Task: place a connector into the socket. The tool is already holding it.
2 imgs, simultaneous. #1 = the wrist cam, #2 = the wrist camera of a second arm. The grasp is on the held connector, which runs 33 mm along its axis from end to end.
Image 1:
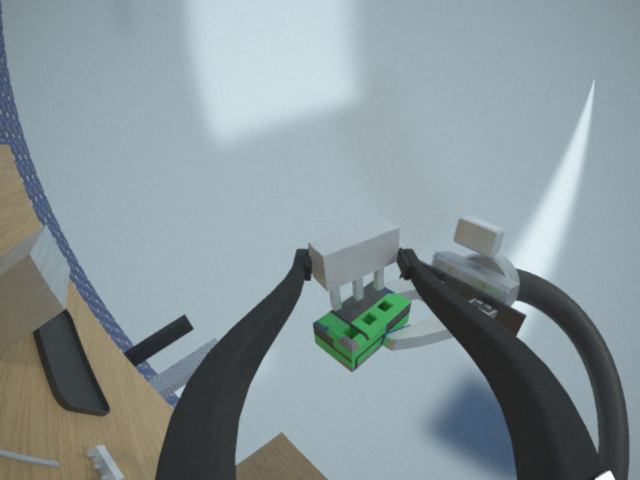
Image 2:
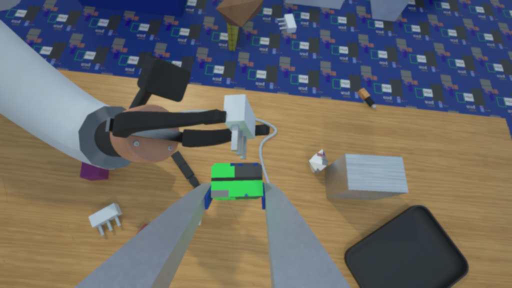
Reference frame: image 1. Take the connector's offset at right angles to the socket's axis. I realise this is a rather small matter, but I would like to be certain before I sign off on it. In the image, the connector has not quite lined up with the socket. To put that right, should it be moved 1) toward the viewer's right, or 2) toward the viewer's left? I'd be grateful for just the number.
1
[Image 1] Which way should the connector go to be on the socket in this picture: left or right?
right
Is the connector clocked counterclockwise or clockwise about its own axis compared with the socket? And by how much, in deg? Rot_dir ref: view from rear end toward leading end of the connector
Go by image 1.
Clockwise, 14°
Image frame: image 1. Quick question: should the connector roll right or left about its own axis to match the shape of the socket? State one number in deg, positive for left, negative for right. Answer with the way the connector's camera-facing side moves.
-14
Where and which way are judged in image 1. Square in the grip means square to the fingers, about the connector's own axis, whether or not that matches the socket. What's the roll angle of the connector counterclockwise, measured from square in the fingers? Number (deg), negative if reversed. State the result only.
+30
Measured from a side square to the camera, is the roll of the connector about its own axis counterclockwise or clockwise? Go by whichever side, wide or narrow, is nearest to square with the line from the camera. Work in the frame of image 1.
Counterclockwise
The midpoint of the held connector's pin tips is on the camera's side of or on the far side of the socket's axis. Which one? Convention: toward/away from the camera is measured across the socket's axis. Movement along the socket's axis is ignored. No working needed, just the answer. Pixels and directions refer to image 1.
Far side
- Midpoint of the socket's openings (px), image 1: (368, 318)
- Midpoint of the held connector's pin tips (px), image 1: (358, 297)
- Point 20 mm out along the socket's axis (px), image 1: (370, 287)
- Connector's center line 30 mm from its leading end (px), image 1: (355, 241)
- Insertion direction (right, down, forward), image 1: [0.05, 0.83, 0.55]
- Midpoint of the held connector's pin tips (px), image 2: (239, 155)
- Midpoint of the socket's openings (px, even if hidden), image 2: (228, 170)
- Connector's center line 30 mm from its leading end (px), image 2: (241, 111)
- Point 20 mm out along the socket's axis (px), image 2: (228, 139)
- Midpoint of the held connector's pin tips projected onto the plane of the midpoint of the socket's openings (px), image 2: (239, 169)
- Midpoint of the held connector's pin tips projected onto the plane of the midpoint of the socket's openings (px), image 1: (358, 311)
